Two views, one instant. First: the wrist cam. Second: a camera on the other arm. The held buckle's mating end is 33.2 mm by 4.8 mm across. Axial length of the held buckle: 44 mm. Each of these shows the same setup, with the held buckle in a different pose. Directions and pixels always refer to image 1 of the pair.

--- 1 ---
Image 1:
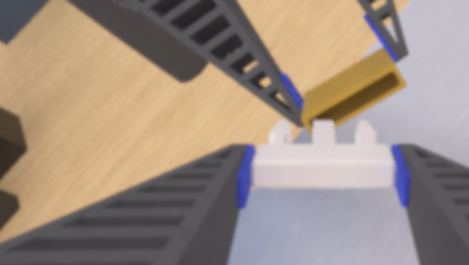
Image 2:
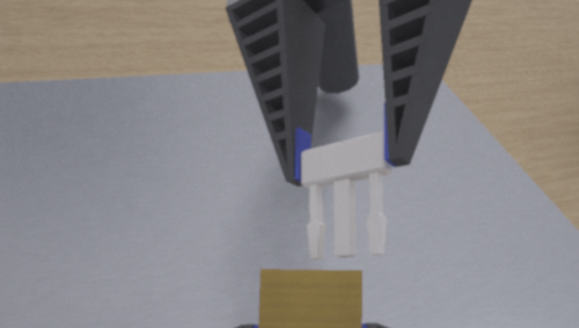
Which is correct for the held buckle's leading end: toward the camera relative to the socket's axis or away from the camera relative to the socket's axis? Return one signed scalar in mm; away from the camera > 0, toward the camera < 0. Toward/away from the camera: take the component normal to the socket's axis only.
+5.7
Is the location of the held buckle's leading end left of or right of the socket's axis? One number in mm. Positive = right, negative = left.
-11.3
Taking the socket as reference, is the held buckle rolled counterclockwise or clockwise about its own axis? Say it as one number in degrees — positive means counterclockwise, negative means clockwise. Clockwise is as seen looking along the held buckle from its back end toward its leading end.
-32
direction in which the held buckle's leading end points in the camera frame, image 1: [-0.07, -0.17, 0.98]
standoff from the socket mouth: 5.6 mm

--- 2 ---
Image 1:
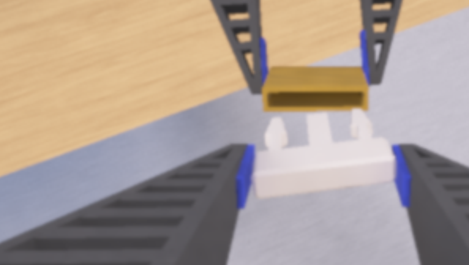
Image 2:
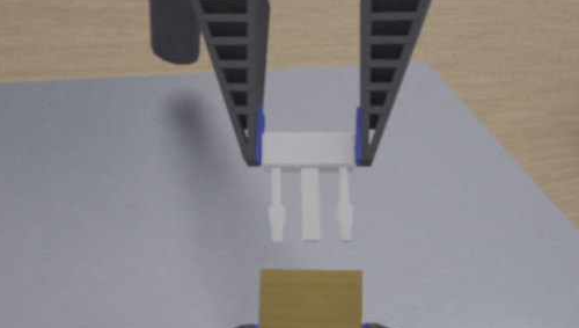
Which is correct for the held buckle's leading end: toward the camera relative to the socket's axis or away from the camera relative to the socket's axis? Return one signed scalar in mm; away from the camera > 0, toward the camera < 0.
+3.7
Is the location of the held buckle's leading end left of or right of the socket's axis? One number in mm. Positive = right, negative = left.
+0.5
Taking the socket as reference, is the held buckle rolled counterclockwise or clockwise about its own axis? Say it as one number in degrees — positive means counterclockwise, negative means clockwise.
+5
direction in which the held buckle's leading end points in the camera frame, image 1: [-0.13, -0.25, 0.96]
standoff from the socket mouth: 11.7 mm

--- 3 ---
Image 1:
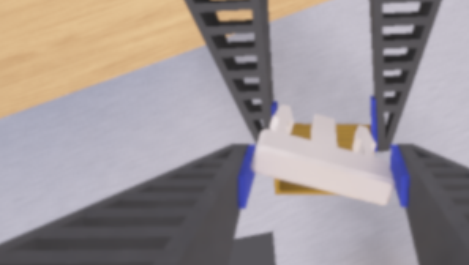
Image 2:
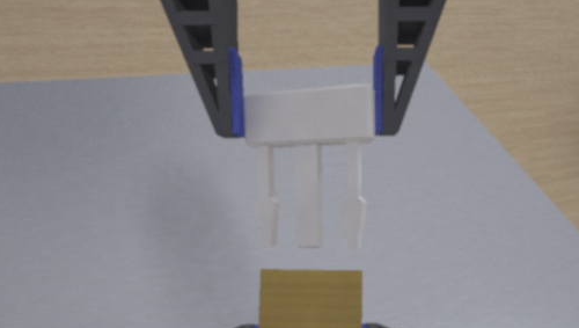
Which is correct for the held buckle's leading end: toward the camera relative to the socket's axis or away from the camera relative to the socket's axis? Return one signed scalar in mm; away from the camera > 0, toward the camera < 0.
-31.5
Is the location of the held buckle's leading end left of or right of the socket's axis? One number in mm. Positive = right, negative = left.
-1.4
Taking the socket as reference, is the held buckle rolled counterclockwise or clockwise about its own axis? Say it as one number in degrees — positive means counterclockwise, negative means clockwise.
-16
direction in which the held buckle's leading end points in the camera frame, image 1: [-0.07, -0.22, 0.97]
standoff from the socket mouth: 4.2 mm

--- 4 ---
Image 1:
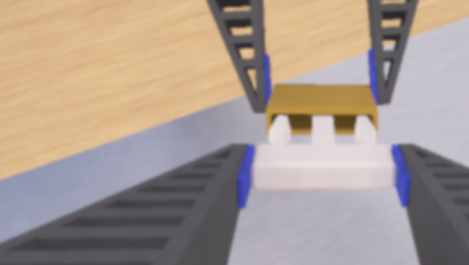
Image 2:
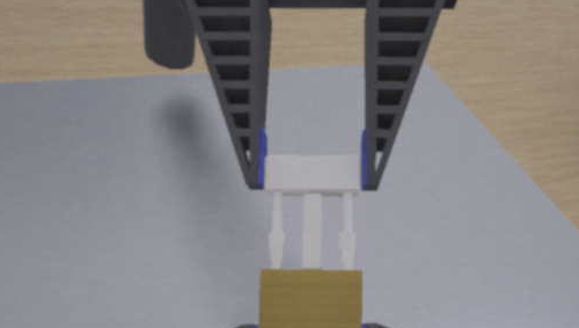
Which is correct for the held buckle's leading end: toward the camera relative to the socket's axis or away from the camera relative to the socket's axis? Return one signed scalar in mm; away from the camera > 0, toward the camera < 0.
0.0
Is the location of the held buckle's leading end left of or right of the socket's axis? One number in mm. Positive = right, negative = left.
0.0
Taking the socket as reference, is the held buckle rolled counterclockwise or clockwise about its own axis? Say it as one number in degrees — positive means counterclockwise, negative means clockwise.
0
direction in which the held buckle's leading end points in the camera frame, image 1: [-0.08, -0.22, 0.97]
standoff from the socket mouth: 0.2 mm

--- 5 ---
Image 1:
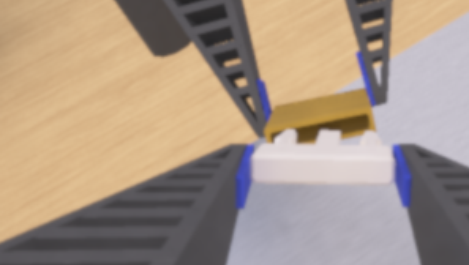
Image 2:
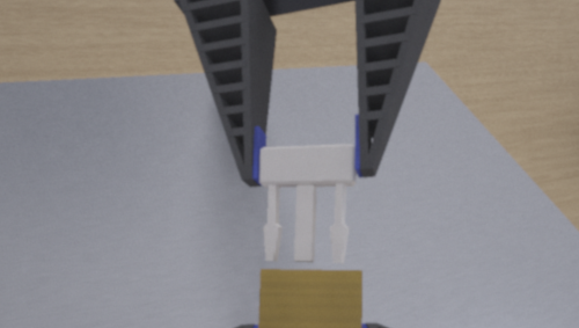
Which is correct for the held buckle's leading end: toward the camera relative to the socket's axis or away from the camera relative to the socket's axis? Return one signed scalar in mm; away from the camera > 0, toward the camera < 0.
+1.0
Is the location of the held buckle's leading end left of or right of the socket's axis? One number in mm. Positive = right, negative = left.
+3.3
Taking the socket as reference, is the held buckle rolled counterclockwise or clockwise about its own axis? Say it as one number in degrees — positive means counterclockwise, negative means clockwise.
-13
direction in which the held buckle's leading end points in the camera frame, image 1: [-0.01, -0.07, 1.00]
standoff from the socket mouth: 3.5 mm
